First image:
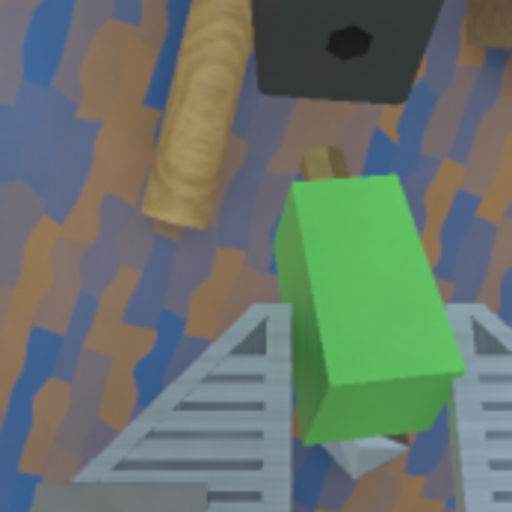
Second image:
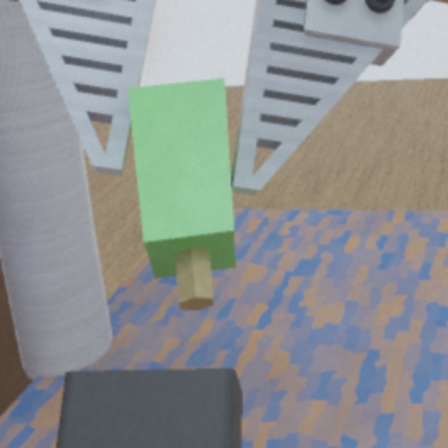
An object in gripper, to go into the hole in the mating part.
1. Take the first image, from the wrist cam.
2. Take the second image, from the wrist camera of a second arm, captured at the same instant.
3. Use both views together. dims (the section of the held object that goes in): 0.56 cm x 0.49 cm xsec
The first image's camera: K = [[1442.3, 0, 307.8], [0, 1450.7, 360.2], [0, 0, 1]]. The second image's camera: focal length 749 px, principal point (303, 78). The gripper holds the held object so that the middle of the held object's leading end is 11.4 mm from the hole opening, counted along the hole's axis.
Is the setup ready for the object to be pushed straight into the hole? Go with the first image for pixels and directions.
Not yet. Swing the object's tail end 6° left and 8° toward the camera, pivoting on its tip. Twist it 2° clockwise, as seen from its tail end. Shift the object 5 mm right and 6 mm toward the camera. Then guide it straight in.
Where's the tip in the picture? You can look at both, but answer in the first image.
(320, 156)
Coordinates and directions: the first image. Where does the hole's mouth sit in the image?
(349, 43)
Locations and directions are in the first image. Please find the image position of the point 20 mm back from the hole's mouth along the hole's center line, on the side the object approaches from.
(367, 174)
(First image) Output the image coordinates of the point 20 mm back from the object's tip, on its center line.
(356, 305)
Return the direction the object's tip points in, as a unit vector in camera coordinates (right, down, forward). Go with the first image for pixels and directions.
[-0.20, -0.89, 0.40]
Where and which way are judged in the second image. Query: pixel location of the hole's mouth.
(161, 383)
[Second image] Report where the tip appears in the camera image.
(196, 304)
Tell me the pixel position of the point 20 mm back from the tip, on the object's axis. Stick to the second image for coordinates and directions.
(186, 179)
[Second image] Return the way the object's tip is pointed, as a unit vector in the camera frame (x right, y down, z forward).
[0.16, 0.79, -0.59]
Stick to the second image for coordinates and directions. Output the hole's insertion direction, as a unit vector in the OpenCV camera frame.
[0.02, 0.86, -0.51]
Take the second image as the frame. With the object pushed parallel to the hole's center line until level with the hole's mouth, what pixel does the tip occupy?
(192, 391)
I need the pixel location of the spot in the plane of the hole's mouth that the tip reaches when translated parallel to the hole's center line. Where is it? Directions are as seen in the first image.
(312, 84)
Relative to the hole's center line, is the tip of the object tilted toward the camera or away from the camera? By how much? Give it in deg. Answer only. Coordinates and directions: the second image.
7° toward
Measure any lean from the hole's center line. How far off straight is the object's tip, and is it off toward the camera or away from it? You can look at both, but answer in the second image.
7°, toward the camera
